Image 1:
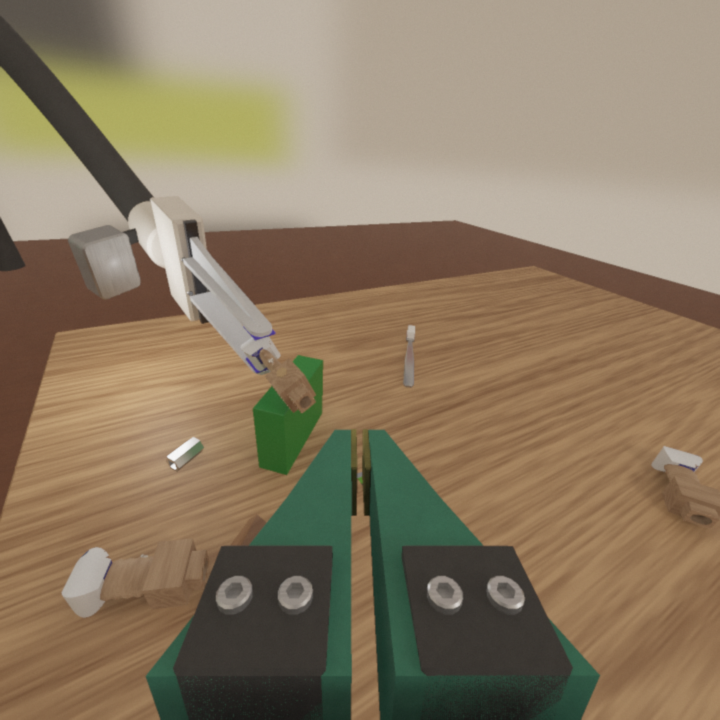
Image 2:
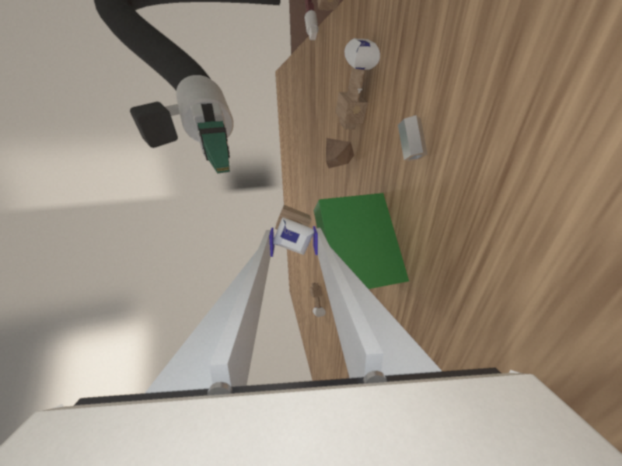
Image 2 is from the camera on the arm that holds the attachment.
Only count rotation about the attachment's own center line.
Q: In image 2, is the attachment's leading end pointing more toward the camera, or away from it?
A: Away
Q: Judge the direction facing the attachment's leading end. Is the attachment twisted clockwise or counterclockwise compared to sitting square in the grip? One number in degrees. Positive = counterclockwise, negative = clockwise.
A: 24
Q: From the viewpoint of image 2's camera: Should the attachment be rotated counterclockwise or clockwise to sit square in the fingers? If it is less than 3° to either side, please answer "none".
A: Counterclockwise
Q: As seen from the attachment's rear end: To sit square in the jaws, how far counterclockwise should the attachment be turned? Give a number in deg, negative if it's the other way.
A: 24
